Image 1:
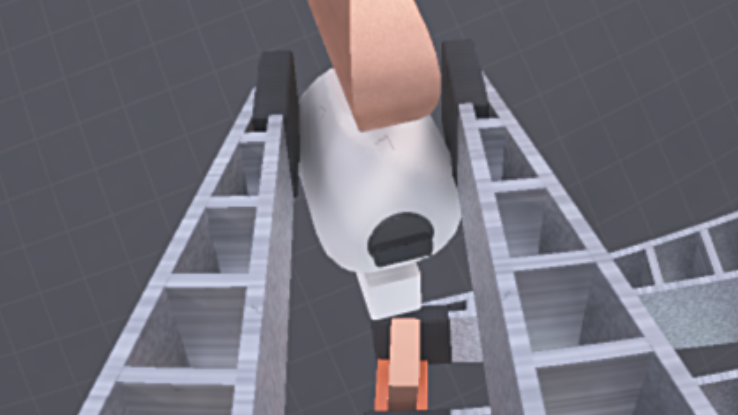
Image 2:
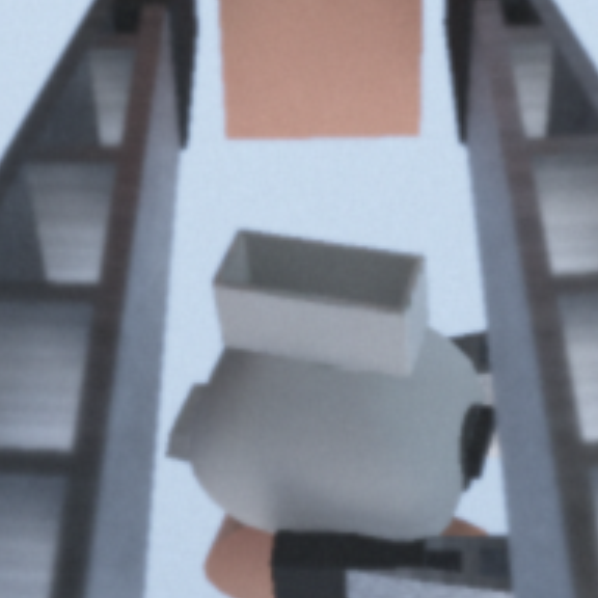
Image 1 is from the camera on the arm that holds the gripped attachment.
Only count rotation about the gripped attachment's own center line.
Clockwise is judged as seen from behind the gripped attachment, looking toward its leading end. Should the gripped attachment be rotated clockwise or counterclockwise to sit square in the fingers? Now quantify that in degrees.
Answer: Clockwise, 13°

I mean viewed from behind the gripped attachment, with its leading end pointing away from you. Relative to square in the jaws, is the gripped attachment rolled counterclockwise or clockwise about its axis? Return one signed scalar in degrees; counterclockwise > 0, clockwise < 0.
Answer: +13

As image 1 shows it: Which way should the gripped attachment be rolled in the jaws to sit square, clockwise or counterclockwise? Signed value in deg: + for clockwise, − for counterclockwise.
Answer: +13

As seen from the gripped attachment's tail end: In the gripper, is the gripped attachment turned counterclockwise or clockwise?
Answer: Counterclockwise
